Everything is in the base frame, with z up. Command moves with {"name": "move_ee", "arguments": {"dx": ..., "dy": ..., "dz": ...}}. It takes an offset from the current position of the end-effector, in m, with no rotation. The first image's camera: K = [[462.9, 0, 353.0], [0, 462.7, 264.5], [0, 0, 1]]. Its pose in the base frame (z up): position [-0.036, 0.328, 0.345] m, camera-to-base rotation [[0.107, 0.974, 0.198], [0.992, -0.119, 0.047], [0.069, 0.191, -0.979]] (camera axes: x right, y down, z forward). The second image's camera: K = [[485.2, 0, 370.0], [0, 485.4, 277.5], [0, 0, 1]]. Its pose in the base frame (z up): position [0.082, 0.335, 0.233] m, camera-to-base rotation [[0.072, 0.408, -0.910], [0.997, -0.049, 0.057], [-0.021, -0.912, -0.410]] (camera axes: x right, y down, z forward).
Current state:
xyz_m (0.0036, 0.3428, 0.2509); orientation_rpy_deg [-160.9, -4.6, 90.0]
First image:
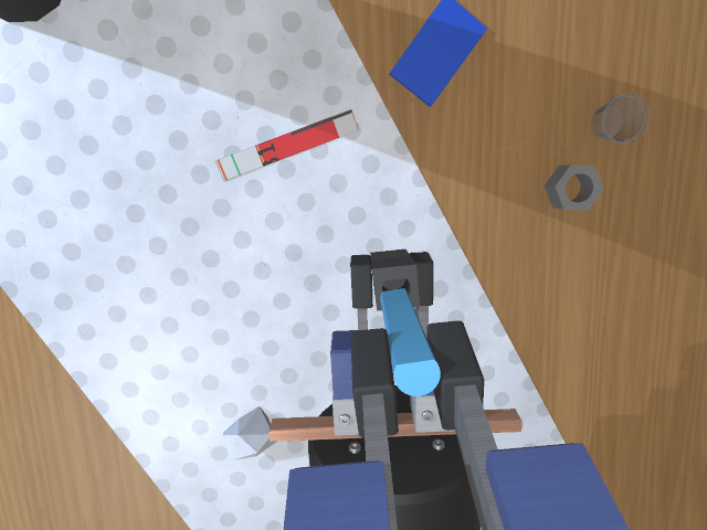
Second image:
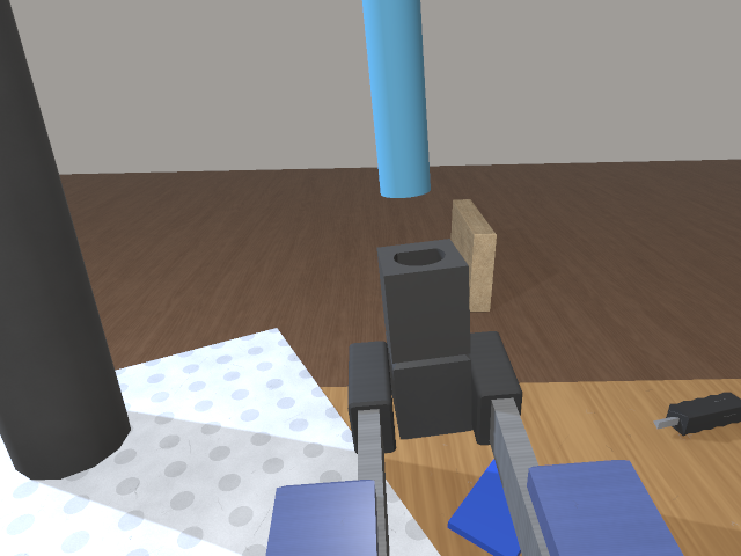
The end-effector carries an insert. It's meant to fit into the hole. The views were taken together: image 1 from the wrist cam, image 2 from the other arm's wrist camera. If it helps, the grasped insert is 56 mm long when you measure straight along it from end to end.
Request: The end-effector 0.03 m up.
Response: {"name": "move_ee", "arguments": {"dx": 0.0000, "dy": 0.0000, "dz": 0.0300}}
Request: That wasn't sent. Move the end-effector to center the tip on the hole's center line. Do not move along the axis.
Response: {"name": "move_ee", "arguments": {"dx": 0.0000, "dy": 0.0016, "dz": 0.0001}}
